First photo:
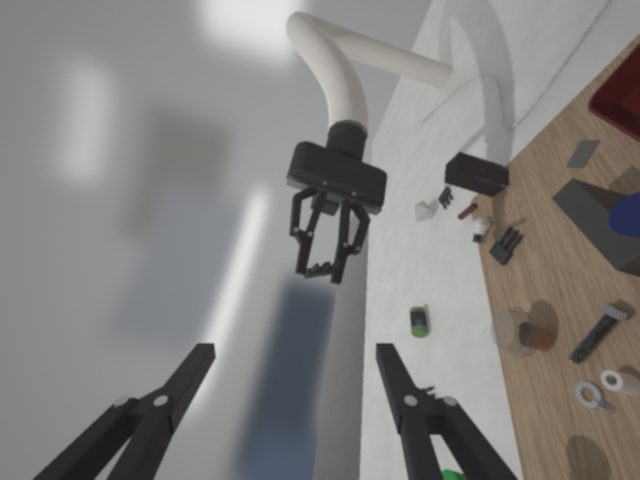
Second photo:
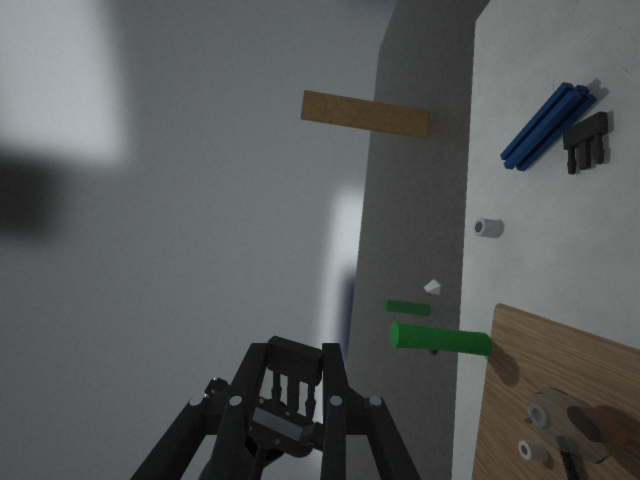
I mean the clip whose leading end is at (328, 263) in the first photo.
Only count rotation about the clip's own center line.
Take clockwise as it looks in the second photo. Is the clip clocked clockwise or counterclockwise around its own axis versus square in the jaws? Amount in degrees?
23° clockwise

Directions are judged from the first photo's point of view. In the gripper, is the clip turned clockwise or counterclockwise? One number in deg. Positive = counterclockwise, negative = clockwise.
23

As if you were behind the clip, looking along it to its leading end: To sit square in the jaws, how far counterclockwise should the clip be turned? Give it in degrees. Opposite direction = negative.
23

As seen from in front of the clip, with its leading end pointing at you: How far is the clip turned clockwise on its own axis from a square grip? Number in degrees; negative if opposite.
-23
